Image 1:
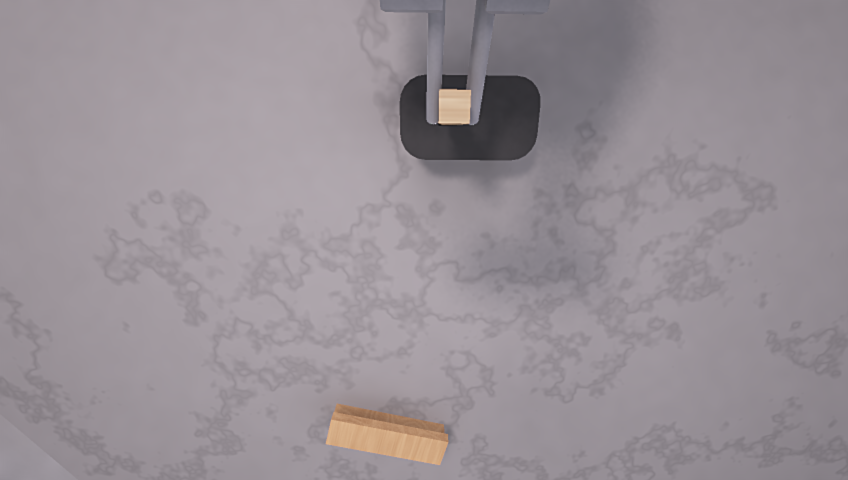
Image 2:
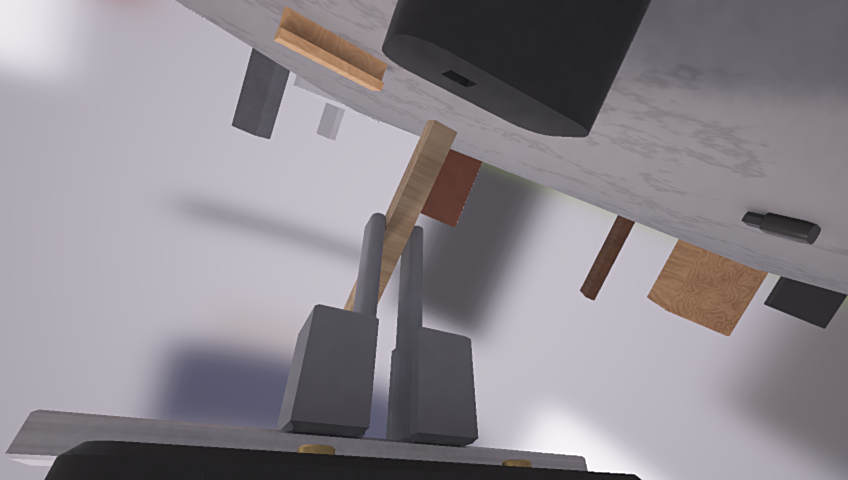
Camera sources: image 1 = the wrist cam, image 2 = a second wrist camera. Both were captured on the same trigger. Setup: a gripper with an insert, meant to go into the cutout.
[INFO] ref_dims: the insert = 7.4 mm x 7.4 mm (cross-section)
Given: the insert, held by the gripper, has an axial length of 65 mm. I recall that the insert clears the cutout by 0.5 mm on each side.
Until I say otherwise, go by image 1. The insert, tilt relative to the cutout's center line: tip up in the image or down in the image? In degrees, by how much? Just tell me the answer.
0 deg
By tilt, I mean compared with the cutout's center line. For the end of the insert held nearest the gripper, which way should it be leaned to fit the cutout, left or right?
right
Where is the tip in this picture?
[451, 115]
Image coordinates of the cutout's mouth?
[448, 115]
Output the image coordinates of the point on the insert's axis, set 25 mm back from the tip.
[452, 112]
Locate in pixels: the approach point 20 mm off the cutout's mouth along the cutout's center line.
[451, 114]
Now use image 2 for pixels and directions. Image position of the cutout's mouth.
[458, 79]
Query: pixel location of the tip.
[442, 126]
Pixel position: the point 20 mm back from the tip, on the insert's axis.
[413, 190]
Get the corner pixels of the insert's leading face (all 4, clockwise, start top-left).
[427, 120], [435, 119], [457, 132], [448, 131]
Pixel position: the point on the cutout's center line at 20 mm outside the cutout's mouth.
[432, 148]
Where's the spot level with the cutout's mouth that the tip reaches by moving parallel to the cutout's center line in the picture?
[460, 80]
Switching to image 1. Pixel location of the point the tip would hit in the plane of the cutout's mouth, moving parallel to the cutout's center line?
[449, 115]
